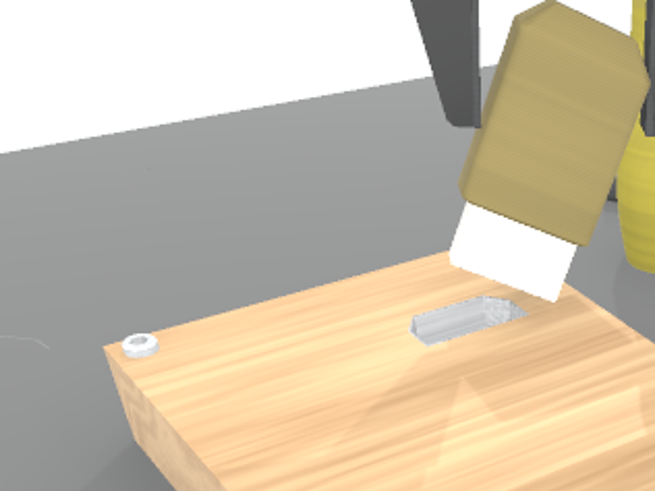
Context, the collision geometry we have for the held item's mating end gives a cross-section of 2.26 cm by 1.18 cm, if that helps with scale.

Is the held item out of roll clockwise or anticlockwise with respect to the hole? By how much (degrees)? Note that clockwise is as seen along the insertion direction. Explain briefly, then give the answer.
Across its leading end, its midline runs from [448, 256] to [551, 294]
Matched to the hole, that would run from [455, 265] to [543, 286]
So it's rolled about 26° clockwise
Final answer: Clockwise, 26°
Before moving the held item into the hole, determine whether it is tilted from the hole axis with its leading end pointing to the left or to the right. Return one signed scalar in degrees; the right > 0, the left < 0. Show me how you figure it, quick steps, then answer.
Leading end at [500, 276]
50 mm back along its center line: [585, 41]
If it were straight, that would be at [474, 27]
The difference has a component of 113.0 px to the right
At about 5.27 px/mm, that's 113.0 / 5.27 = 21.4 mm
Its upper end leans asin(21.4 / 50) = 25° that way, so its leading end points to the left
Final answer: -25
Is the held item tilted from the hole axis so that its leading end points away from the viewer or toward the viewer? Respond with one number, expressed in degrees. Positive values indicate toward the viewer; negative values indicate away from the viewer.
11
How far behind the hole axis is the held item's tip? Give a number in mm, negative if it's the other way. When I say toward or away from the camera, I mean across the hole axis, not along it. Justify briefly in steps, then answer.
Leading end at [500, 276], hole at [463, 318]
Gap along the axis ≈ 5.4 mm
Pushed straight in, it lands at [503, 299]
Its miss has a component of 15.9 px away from the viewer
Scale that way ≈ 2.23 px/mm
Offset = 15.9 / 2.23 = 7.1 mm
Final answer: 7.1
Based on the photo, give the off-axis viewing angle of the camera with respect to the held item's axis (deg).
77°
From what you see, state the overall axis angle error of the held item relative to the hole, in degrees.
28°
